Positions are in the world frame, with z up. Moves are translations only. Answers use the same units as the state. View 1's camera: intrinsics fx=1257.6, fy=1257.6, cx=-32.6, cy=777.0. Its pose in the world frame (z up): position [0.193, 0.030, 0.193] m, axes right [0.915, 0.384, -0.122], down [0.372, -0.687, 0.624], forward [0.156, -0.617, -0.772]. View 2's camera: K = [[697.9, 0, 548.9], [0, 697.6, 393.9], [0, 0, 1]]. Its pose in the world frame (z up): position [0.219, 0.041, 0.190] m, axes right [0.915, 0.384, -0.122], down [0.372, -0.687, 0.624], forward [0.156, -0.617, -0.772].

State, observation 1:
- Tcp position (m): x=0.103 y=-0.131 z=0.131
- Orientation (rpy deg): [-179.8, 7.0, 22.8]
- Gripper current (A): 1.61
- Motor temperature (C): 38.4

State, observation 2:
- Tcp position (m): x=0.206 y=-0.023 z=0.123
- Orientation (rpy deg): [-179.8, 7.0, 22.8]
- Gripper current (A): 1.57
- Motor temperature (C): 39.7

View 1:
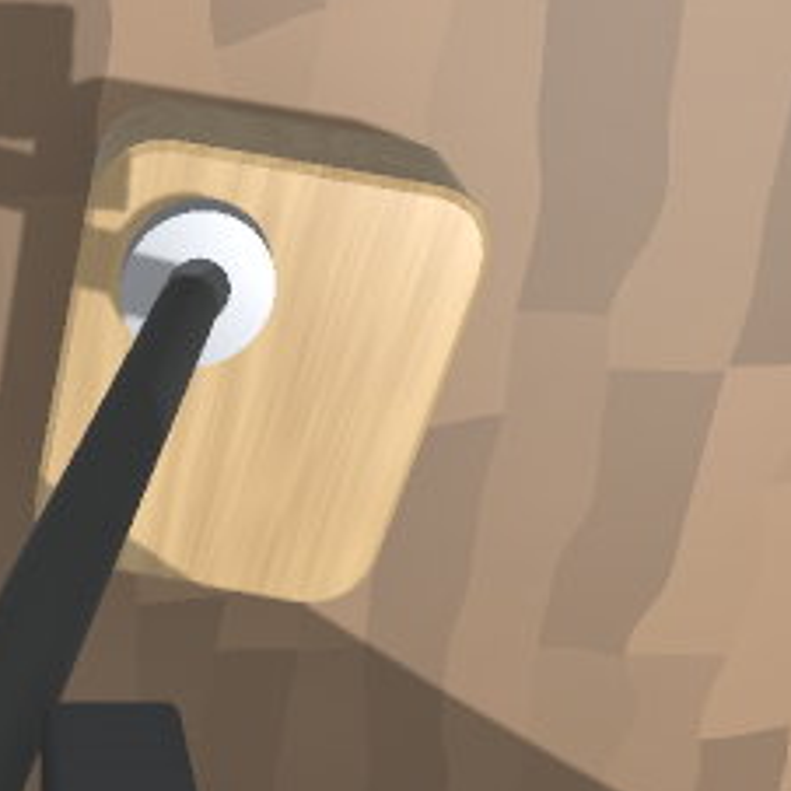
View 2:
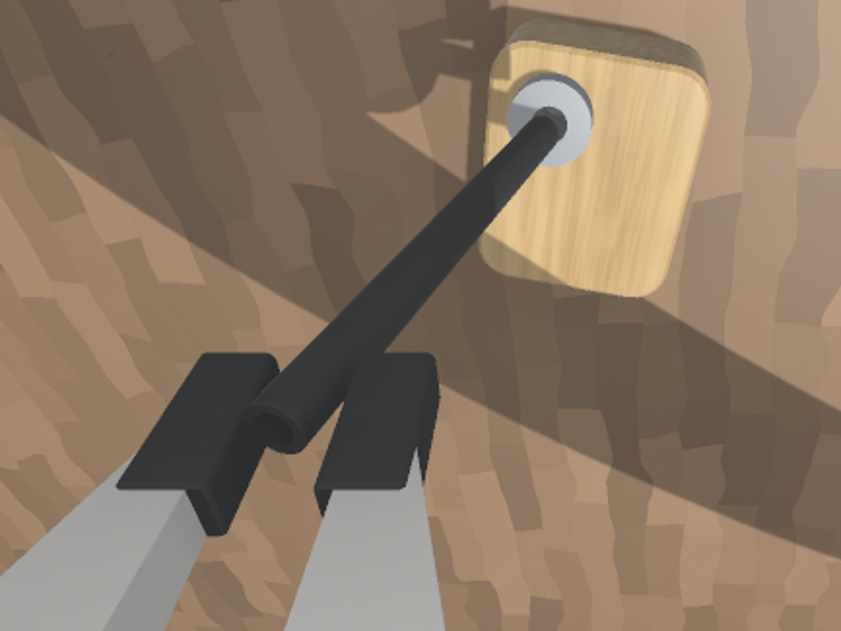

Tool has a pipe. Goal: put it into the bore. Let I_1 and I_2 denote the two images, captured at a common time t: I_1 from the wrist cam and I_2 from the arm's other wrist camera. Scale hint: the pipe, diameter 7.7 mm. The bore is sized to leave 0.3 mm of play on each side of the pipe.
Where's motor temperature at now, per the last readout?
39.7 C
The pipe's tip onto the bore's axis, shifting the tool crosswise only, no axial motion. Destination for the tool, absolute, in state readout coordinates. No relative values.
x=0.207 y=-0.022 z=0.123
